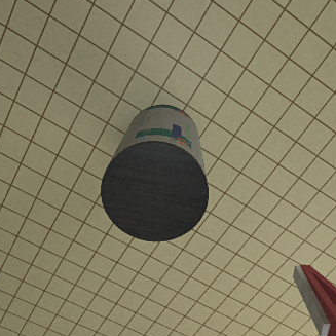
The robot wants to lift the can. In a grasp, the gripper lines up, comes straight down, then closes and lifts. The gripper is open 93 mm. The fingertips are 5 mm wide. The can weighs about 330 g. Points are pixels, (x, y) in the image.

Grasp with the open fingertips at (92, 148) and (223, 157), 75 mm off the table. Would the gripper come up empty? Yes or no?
No
